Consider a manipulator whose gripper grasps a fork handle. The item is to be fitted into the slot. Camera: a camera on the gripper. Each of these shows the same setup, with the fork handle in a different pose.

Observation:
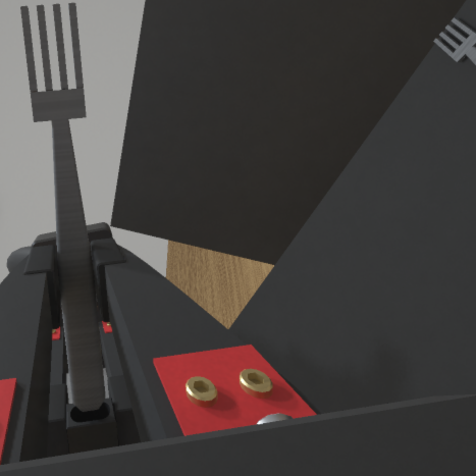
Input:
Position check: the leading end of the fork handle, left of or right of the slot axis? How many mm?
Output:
0.0 mm

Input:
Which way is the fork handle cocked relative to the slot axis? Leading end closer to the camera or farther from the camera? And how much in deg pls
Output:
0°

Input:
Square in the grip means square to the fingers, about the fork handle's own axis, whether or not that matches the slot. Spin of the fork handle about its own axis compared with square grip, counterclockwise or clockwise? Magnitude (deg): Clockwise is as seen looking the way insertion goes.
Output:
0°
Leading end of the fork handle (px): [89, 407]

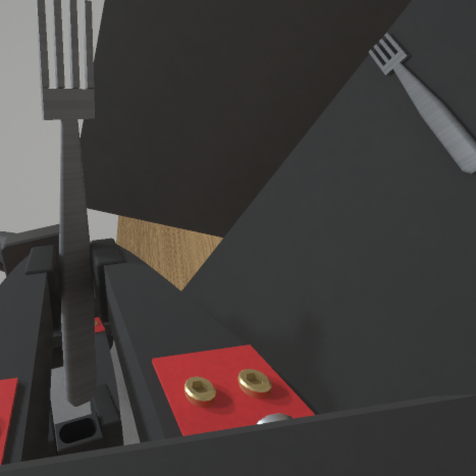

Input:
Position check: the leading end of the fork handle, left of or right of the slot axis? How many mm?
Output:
2.6 mm right

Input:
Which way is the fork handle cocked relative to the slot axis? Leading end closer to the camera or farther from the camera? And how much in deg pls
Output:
3° closer

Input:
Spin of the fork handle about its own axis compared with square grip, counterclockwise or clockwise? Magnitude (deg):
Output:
20° counterclockwise
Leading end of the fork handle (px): [81, 400]

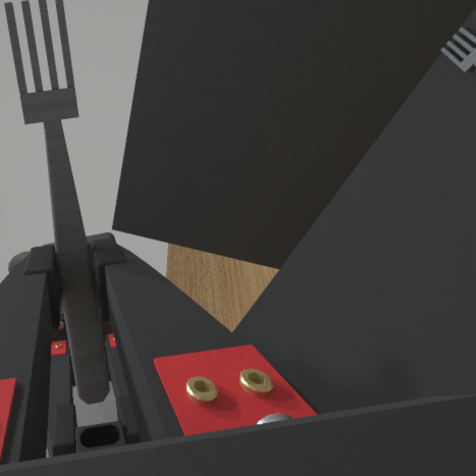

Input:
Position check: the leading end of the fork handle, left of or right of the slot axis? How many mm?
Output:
0.6 mm left

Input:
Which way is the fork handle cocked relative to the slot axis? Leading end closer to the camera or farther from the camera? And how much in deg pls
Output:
3° farther

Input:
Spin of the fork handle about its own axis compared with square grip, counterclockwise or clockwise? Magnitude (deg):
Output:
0°
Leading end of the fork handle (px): [95, 399]

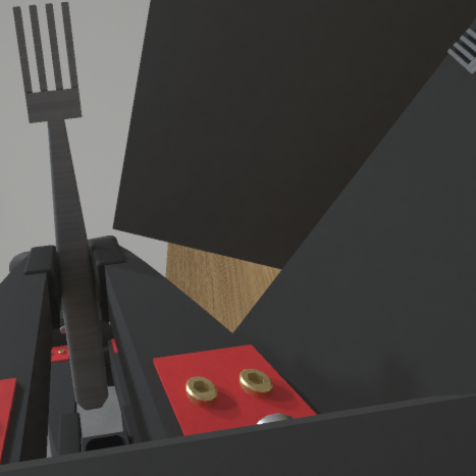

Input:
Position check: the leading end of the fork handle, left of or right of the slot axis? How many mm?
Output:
3.5 mm left

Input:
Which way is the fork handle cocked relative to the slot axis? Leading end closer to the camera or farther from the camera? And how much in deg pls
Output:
0°

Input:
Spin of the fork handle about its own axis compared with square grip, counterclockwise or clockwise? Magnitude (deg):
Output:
0°
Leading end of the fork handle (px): [93, 405]

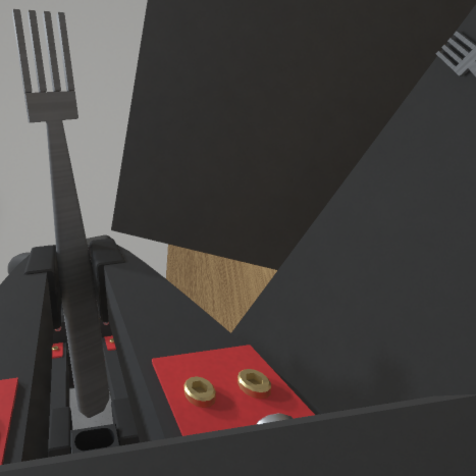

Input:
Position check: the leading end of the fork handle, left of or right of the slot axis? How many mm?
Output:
1.3 mm right

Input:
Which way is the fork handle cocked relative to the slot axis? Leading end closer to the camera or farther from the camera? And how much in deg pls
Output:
3° closer

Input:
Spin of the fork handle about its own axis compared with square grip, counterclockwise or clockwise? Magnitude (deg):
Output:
20° counterclockwise
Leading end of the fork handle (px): [95, 411]
